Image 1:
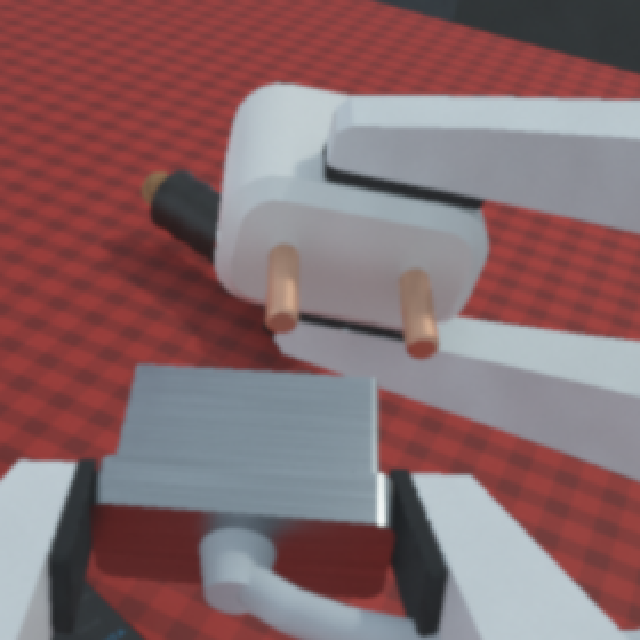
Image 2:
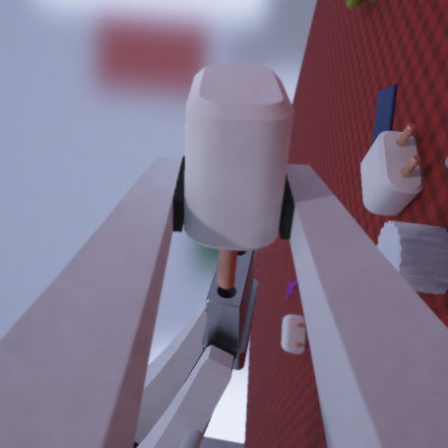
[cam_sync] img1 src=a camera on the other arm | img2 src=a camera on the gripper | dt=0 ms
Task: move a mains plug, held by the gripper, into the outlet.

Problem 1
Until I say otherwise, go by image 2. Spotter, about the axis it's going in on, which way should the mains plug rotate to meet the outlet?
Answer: Clockwise
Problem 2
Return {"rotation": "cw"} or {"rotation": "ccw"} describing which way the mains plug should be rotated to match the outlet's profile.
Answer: {"rotation": "cw"}
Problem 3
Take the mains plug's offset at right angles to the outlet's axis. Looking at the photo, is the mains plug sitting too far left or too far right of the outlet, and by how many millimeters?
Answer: Too far left, 1.9 mm
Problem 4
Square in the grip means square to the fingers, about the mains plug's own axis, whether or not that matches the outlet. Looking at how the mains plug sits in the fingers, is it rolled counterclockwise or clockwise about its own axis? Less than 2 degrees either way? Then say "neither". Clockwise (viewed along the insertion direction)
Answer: neither
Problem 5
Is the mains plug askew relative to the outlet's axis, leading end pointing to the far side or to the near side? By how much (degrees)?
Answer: 2 degrees to the near side
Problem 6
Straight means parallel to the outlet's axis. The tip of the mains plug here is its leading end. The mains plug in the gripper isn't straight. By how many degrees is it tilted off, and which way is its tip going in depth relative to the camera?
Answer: 2°, tip toward the camera
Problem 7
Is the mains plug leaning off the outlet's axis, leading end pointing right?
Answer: no
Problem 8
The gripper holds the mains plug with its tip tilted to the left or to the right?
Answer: The tip is tilted to the left.
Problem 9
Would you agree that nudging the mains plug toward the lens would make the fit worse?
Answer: Yes
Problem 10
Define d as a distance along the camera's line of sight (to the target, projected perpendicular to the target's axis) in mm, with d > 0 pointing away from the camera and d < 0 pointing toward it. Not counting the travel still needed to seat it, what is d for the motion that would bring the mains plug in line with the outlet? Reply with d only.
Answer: 11.7
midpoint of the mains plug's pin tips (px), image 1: (352, 335)
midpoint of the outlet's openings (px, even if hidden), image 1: (254, 399)
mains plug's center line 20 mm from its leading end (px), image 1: (348, 251)
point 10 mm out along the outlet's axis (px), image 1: (260, 347)
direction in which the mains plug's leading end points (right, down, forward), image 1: [-0.10, 0.71, -0.69]
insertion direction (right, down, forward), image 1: [-0.14, 0.74, -0.66]
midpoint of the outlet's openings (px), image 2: (232, 269)
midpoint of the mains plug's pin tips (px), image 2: (226, 259)
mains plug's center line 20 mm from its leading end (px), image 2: (230, 195)
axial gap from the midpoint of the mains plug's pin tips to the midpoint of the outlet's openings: 13.4 mm
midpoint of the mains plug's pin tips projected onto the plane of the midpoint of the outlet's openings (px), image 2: (225, 297)
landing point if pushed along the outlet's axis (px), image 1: (351, 406)
